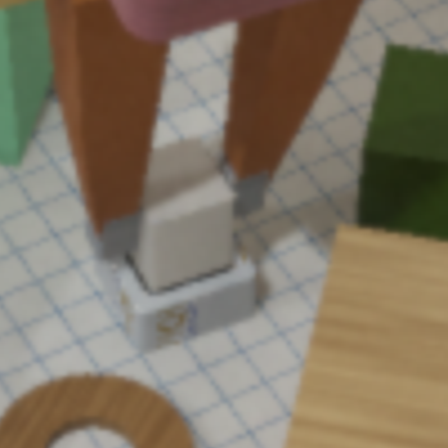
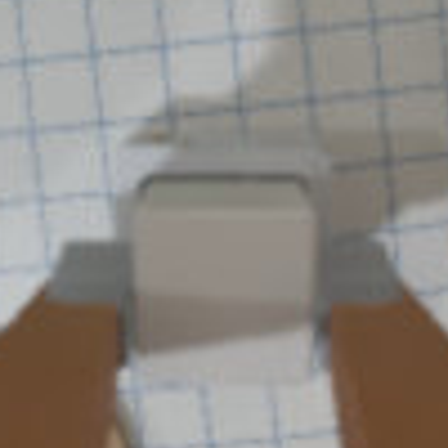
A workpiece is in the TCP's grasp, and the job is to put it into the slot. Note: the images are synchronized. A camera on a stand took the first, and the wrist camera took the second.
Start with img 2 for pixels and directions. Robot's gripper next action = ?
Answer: It's lined up and straight, so guide it straight in.
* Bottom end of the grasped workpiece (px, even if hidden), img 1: (174, 247)
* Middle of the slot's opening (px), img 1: (173, 248)
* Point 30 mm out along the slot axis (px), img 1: (172, 159)
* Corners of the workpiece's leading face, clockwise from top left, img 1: (118, 230), (197, 205), (231, 264), (152, 291)
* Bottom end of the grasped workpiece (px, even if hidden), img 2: (224, 256)
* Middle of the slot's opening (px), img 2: (222, 255)
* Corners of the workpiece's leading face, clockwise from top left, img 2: (150, 184), (297, 184), (296, 325), (152, 325)
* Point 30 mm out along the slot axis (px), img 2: (221, 313)
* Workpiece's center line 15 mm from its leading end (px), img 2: (224, 282)
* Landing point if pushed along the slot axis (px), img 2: (224, 256)
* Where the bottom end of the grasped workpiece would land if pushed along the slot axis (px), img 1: (174, 248)
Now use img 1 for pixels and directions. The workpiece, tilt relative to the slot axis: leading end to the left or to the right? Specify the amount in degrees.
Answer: 0 degrees
